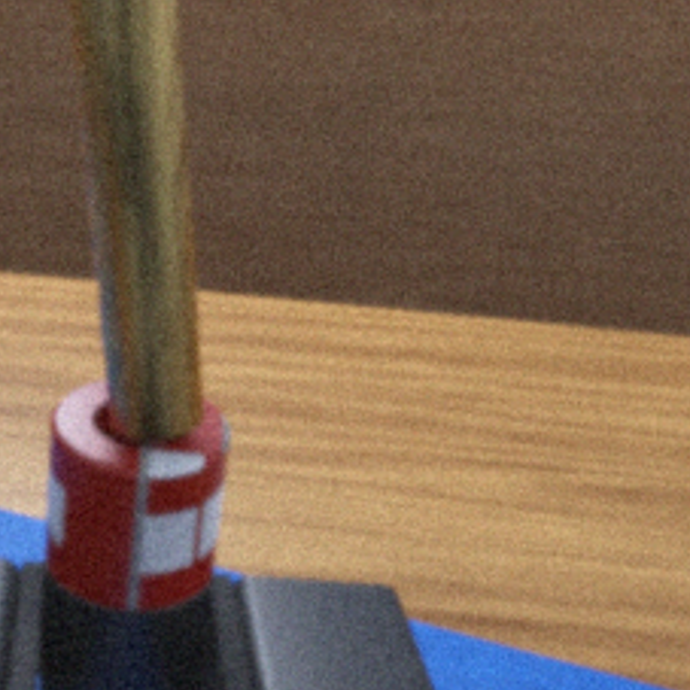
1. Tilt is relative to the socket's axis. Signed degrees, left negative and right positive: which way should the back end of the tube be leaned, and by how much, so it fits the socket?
+8.9°
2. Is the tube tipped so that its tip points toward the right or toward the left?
Its tip points toward the right.
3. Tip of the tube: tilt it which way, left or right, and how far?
8.9° to the left
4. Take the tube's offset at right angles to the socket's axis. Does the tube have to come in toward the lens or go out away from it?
out
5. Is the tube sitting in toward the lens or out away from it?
in
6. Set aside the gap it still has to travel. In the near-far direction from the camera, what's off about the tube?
It's too near the camera.
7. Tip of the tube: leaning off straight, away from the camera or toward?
Toward
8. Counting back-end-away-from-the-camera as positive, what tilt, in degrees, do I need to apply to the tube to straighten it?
-7.2 degrees
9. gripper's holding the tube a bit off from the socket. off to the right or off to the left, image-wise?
to the right
